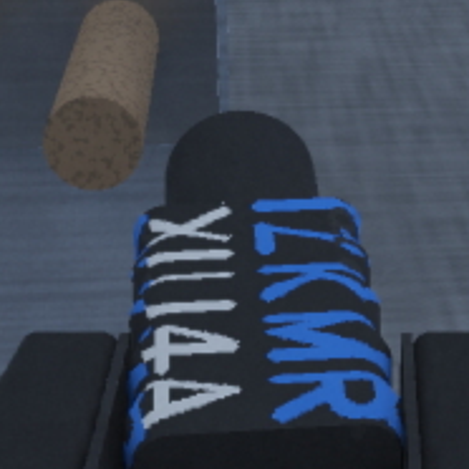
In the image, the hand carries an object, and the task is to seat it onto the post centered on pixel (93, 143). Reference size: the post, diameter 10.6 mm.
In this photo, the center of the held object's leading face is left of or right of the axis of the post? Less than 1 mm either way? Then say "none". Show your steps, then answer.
Leading end at [240, 177], post at [93, 143]
Gap along the axis ≈ 1.9 mm
Pushed straight on, it lands at [239, 171]
Its miss has a component of 148.9 px right
Scale that way ≈ 9.3 px/mm
Offset = 148.9 / 9.3 = 16.0 mm
Answer: Right

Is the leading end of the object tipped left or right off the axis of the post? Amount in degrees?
Left, 2°

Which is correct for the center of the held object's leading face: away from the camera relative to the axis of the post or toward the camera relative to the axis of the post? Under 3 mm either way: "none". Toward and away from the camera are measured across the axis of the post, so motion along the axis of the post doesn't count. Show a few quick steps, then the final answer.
Leading end at [240, 177], post at [93, 143]
Gap along the axis ≈ 1.9 mm
Pushed straight on, it lands at [239, 171]
Its miss has a component of 14.0 px away from the camera
Scale that way ≈ 8.77 px/mm
Offset = 14.0 / 8.77 = 1.6 mm
Answer: none

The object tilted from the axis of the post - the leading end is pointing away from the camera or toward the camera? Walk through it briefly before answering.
If it were straight, the object would be seen about 19° from end-on
It's seen about 25° from end-on
Its tail end leans 25 - 19 = 6° away from the camera, so its leading end points toward the camera
Answer: Toward

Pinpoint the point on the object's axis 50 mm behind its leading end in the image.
[263, 449]

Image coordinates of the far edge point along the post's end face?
[89, 190]

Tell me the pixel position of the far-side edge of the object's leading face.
[232, 243]

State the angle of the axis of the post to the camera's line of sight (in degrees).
18°

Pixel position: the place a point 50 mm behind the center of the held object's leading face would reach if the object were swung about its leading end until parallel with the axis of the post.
[248, 388]
